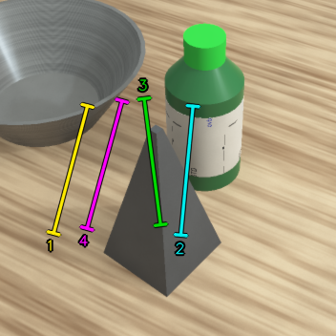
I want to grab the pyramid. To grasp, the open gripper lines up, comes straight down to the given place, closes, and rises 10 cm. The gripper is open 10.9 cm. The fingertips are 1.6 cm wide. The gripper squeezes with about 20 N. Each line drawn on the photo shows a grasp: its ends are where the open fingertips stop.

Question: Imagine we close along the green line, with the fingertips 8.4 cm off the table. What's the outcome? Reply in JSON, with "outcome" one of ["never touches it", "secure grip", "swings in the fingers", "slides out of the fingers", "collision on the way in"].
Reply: {"outcome": "secure grip"}
